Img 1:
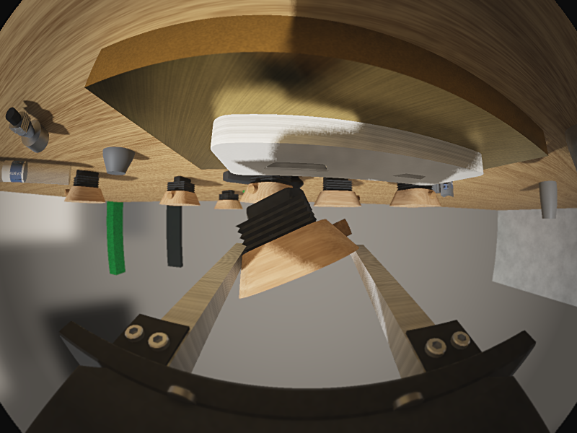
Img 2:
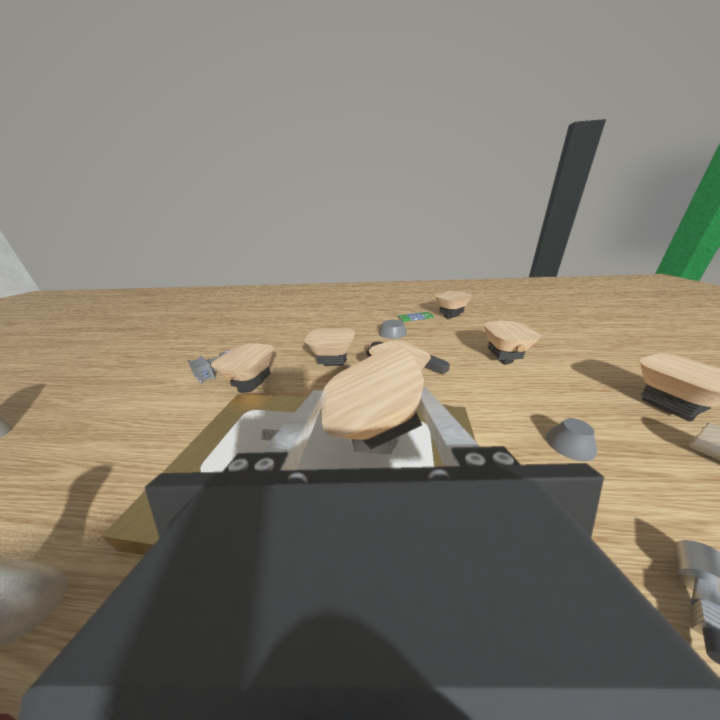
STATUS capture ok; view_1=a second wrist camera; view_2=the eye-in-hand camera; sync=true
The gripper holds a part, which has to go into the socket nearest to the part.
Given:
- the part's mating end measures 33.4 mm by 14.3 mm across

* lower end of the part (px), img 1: [270, 200]
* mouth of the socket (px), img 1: [298, 166]
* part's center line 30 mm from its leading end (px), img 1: [294, 255]
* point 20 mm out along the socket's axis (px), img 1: [297, 205]
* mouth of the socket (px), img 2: [373, 443]
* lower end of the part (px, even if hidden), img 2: [394, 425]
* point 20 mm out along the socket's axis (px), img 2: [372, 420]
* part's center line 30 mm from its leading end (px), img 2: [373, 396]
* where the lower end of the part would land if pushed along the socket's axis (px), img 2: [394, 445]
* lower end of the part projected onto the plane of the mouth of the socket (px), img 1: [271, 165]
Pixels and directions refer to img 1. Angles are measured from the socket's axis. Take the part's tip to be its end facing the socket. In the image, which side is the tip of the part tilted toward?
Left
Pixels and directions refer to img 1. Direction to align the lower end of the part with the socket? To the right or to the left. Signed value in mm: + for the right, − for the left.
14
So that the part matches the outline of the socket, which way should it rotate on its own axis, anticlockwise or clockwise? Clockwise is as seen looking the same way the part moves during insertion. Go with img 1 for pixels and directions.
clockwise
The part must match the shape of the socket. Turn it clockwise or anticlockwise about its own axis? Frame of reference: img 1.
clockwise
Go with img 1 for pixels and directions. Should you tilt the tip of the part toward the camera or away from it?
toward
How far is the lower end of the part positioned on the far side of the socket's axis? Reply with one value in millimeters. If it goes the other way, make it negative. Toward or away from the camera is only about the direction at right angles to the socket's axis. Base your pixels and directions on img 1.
-1
